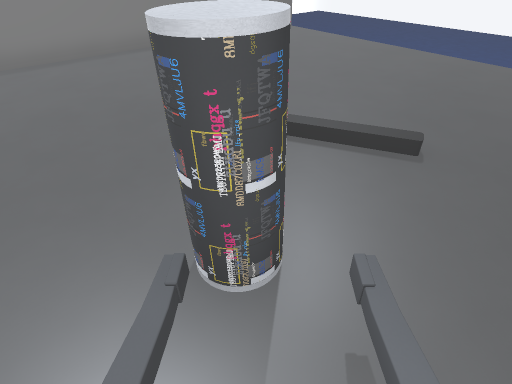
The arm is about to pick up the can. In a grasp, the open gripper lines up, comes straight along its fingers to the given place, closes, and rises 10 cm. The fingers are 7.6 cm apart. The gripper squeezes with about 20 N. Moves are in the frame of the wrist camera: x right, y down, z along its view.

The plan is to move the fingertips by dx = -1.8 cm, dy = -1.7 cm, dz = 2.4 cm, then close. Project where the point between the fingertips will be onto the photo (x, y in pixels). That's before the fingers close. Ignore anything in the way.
[234, 220]

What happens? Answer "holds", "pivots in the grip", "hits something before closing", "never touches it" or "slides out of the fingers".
holds

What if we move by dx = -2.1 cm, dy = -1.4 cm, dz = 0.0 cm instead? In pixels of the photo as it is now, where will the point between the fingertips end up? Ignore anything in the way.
[222, 233]

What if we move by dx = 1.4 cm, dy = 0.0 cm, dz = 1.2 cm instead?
[295, 256]
